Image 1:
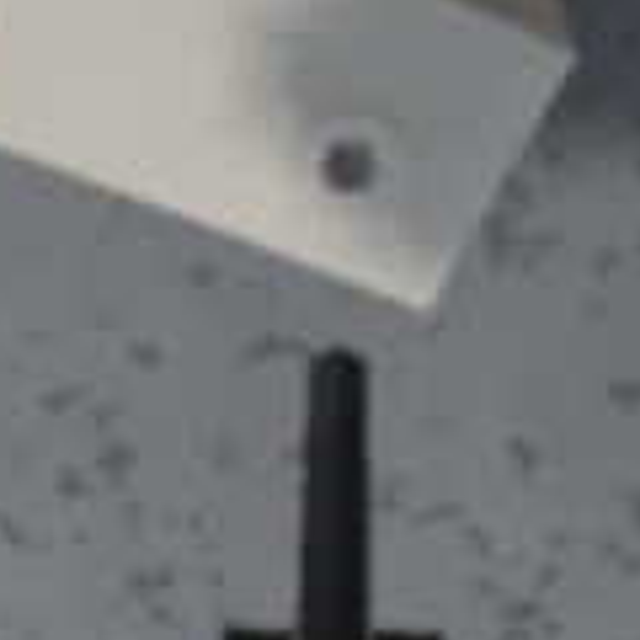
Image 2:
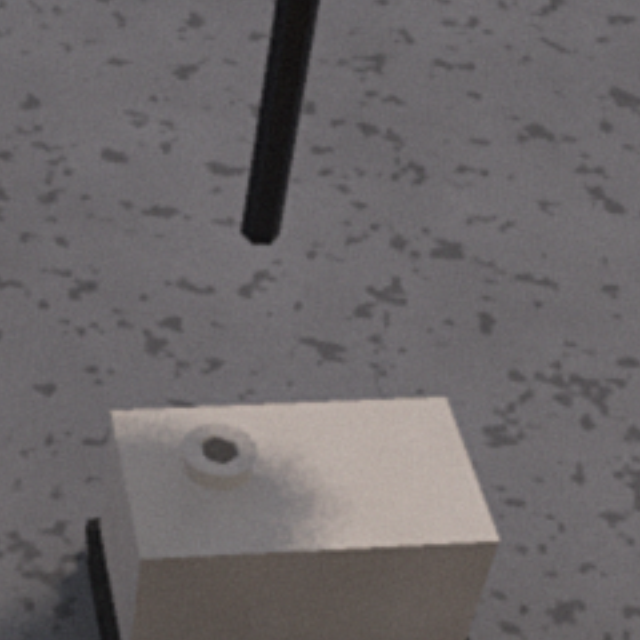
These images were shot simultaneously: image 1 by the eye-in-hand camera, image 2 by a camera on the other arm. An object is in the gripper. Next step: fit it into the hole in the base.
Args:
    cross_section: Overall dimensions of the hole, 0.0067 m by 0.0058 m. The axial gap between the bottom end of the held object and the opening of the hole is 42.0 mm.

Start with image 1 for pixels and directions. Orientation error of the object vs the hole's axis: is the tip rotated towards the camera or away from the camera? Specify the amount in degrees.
0°

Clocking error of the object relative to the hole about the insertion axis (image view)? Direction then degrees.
CCW 24 deg

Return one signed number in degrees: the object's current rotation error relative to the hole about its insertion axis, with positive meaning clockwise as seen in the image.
-24

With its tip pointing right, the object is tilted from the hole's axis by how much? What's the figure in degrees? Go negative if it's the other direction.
0

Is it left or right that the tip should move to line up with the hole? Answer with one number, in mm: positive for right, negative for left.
0.8

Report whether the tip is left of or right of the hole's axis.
left

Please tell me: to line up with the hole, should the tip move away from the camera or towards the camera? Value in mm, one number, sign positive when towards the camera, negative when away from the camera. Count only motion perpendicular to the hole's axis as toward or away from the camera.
-0.4
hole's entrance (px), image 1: x=350, y=168
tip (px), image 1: x=338, y=371
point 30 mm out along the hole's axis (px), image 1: x=348, y=306
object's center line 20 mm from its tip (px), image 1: x=335, y=511
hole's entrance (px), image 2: x=219, y=449
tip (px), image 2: x=259, y=235
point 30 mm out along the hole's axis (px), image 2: x=243, y=301
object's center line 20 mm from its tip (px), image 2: x=279, y=114
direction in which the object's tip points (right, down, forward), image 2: [-0.06, 0.63, 0.78]
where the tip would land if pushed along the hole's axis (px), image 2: x=225, y=449
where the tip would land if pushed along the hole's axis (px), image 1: x=343, y=164
